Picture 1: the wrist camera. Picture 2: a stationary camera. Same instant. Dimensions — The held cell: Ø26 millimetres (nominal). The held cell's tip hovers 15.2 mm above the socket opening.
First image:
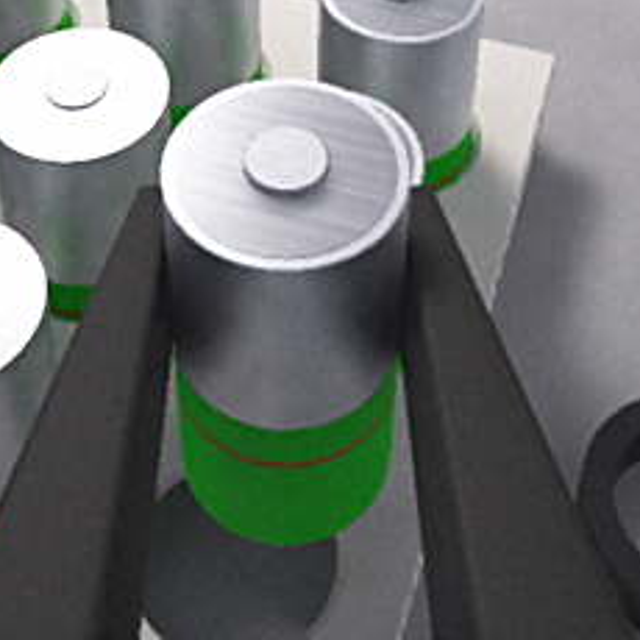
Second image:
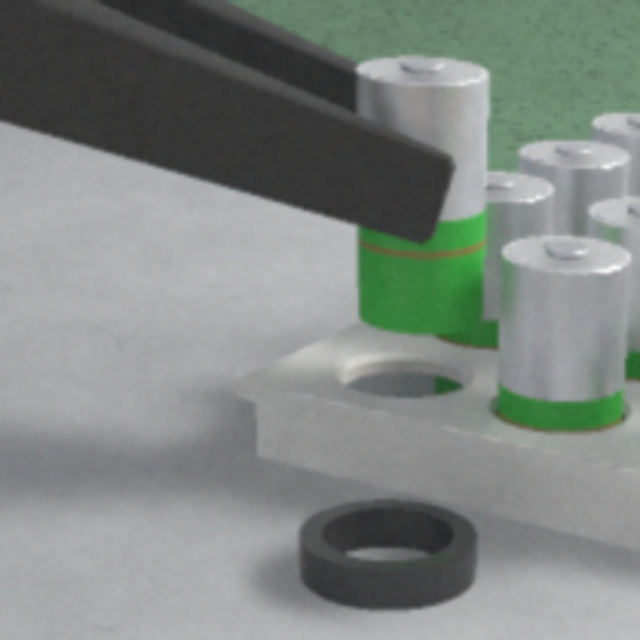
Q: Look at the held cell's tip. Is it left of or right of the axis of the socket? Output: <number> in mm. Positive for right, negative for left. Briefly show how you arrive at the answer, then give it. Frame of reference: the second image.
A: Bottom at [420, 316], socket at [405, 373]
Gap along the axis ≈ 15.2 mm
Pushed straight in, it lands at [420, 386]
Its miss has a component of 15.0 px right
Scale that way ≈ 4.72 px/mm
Offset = 15.0 / 4.72 = 3.2 mm
So: +3.2

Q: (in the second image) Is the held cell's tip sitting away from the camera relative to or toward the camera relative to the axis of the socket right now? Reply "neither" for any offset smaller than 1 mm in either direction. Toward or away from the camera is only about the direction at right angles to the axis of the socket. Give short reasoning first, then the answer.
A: The second image: bottom at [420, 316], socket at [405, 373]
The first image: bottom at [286, 443], socket at [232, 546]
Let g be the gap along the axis, d the offset away from the second image's camera, and s the offset to the right in the second image
s ≈ 3.2 mm
In the second image it looks 11.8 mm out along the axis: 0.94 g + 0.33 d = 11.8
In the first image it looks 7.1 mm across the axis (right is positive): -0.99 d - 0.14 s = 7.1
Solving: g = 15.2 mm, d = -7.6 mm
So: Toward

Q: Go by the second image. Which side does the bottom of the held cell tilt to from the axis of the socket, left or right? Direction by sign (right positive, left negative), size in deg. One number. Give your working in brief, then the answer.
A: Bottom at [420, 316]
50 mm back along its center line: [422, 69]
If it were straight, that would be at [422, 69]
The difference has a component of 0.0 px left
At about 5.11 px/mm, that's 0.0 / 5.11 = 0.0 mm
Its tail end leans asin(0.0 / 50) = 0° that way
So: 0
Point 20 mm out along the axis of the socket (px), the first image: [229, 456]
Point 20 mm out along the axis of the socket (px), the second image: [405, 282]
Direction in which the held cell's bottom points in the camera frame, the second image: [-0.04, 0.88, 0.48]
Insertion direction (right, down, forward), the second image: [-0.04, 0.88, 0.48]
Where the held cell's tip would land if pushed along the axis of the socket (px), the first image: [286, 510]
